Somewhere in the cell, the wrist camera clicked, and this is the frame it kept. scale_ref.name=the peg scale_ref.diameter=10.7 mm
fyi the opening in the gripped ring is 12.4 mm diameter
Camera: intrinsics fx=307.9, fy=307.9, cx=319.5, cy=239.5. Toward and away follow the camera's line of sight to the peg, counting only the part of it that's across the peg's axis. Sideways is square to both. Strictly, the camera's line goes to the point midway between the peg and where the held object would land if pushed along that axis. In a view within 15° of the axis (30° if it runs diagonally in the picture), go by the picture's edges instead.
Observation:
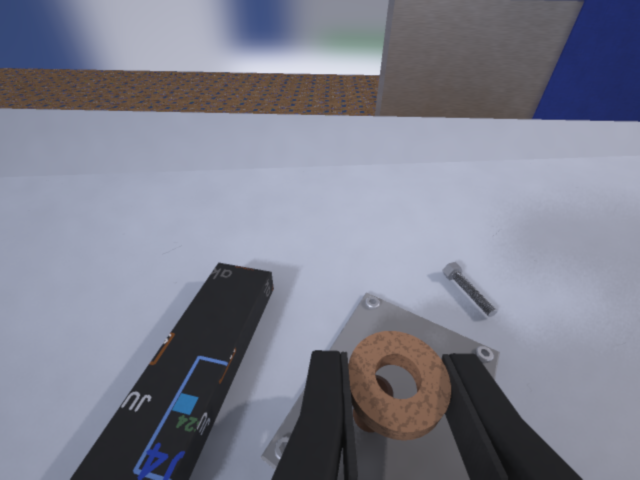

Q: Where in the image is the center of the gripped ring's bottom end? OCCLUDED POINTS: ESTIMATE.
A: [394, 385]

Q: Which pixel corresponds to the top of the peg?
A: [376, 388]

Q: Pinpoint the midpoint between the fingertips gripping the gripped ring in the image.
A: [391, 369]

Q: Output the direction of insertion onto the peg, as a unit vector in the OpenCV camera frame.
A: [-0.01, 0.76, 0.64]

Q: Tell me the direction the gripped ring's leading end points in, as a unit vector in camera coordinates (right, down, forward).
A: [0.02, 0.75, 0.67]

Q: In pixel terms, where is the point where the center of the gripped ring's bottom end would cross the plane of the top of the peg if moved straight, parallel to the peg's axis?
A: [393, 390]

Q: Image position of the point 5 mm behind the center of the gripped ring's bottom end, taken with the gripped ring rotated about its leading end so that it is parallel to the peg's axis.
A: [397, 377]
